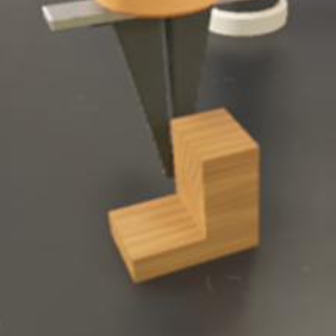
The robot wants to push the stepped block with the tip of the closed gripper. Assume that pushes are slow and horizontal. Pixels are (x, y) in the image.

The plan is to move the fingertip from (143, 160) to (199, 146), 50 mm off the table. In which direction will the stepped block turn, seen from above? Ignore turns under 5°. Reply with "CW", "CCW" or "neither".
CW
